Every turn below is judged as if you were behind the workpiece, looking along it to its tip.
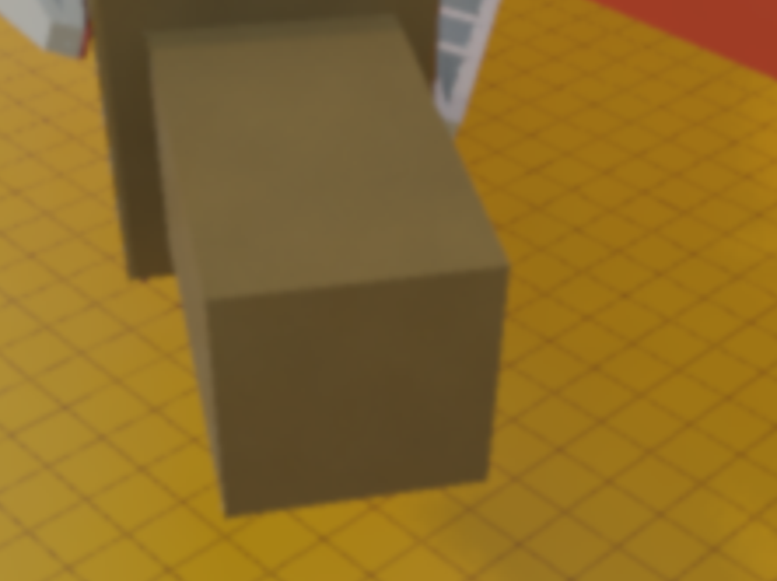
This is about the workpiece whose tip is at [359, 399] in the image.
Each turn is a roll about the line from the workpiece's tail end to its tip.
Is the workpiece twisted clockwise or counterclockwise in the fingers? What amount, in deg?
19.7 degrees clockwise
